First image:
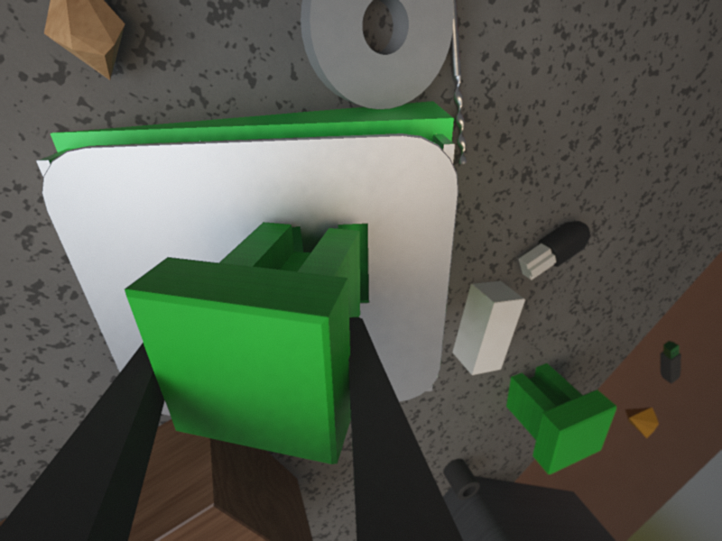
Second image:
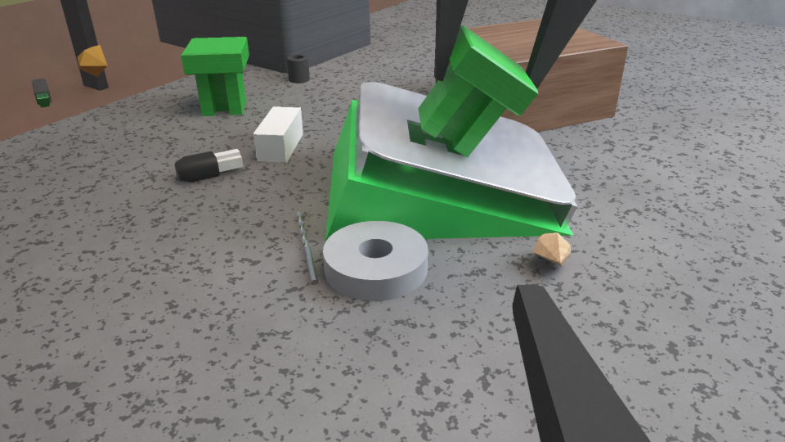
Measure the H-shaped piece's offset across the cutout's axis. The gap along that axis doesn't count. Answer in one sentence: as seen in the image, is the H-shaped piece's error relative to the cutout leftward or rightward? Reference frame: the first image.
Its error is leftward.
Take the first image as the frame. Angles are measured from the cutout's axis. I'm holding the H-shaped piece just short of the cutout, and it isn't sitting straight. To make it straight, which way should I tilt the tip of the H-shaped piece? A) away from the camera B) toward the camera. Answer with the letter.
A
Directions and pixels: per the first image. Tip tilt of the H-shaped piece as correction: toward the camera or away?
As correction, the tip should be tilted 2.3° away from the camera.
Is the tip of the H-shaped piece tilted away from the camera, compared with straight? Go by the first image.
No
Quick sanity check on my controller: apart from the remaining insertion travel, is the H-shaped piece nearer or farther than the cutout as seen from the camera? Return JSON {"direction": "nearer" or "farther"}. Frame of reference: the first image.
{"direction": "nearer"}
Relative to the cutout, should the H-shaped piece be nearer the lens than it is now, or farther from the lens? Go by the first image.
Farther
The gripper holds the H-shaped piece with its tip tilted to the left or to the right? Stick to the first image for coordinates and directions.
The tip is tilted to the right.
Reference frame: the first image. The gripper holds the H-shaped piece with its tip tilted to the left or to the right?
The tip is tilted to the right.
